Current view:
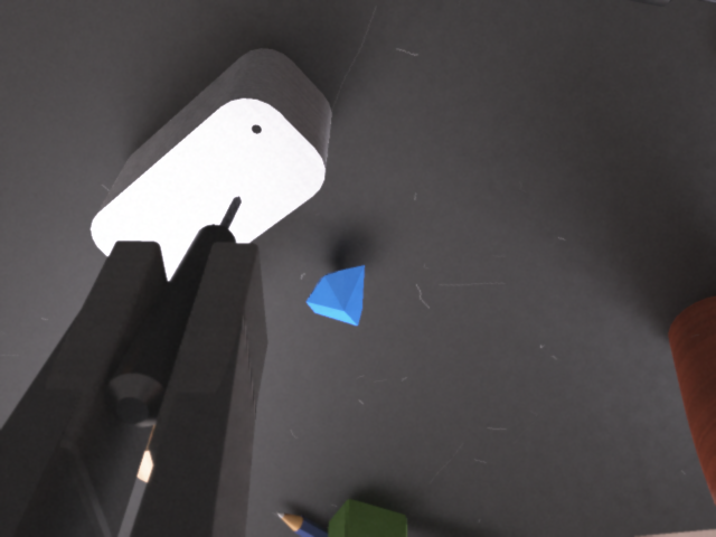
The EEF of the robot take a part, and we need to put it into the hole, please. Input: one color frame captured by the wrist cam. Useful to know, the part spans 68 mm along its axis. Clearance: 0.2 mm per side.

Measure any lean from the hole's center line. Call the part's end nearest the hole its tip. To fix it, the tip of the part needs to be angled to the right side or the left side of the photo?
It needs to be angled to the left side.

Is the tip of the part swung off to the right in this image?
Yes.

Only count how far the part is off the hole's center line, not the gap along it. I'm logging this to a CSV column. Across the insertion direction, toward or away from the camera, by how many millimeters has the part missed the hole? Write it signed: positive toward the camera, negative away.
-5

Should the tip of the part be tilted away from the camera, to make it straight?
No

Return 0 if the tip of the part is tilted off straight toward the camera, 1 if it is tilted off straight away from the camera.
1
